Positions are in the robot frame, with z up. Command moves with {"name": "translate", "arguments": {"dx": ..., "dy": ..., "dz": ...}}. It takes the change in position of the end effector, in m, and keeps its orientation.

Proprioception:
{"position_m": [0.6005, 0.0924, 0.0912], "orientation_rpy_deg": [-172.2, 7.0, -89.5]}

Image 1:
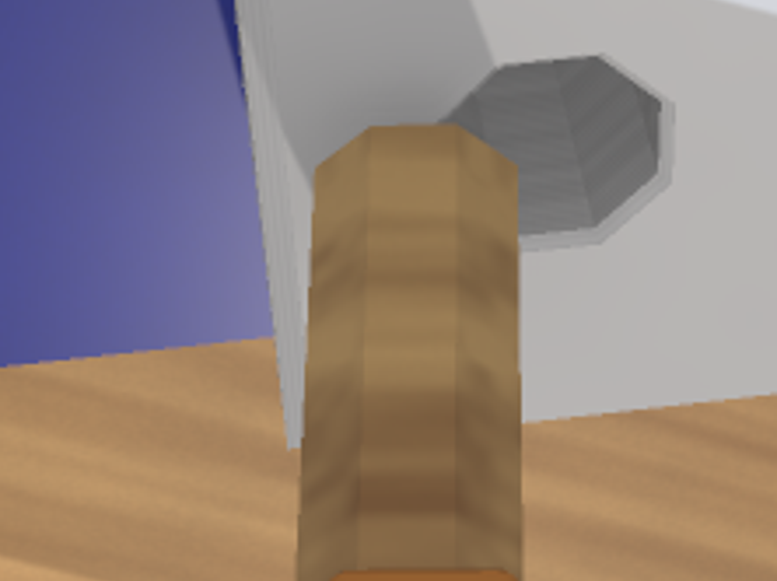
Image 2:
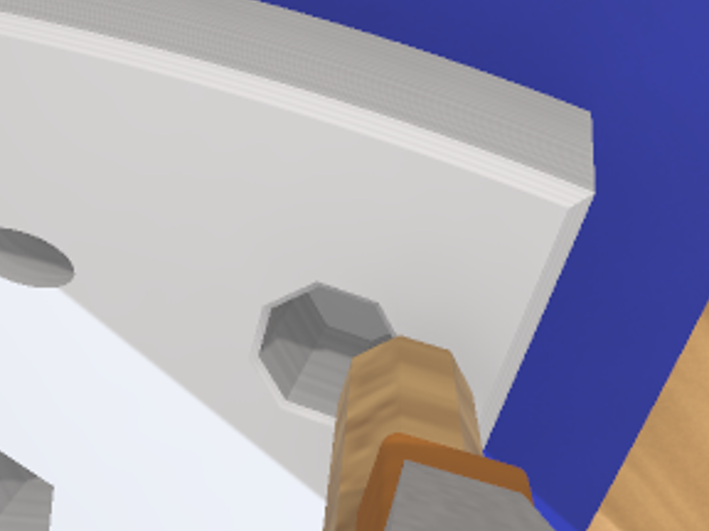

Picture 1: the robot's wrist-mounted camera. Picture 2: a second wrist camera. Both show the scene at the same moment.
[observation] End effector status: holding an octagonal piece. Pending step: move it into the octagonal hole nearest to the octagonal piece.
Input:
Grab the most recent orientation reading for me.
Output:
[-172.2, 7.0, -89.5]
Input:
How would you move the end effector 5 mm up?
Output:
{"name": "translate", "arguments": {"dx": 0.0000, "dy": 0.0000, "dz": 0.0050}}
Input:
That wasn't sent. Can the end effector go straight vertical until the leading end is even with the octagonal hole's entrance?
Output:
{"name": "translate", "arguments": {"dx": 0.0000, "dy": 0.0000, "dz": -0.0022}}
